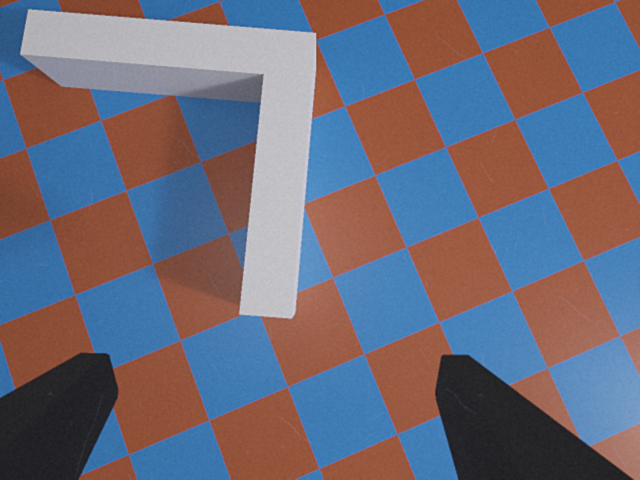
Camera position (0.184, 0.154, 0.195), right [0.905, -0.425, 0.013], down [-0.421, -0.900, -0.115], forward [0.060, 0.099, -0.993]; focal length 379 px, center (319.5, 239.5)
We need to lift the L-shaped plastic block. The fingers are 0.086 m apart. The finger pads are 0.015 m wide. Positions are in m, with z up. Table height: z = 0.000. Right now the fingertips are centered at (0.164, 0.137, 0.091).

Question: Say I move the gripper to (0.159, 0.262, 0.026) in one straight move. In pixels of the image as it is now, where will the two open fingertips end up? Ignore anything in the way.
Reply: (77, 93) and (261, 96)

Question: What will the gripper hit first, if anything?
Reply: The L-shaped plastic block
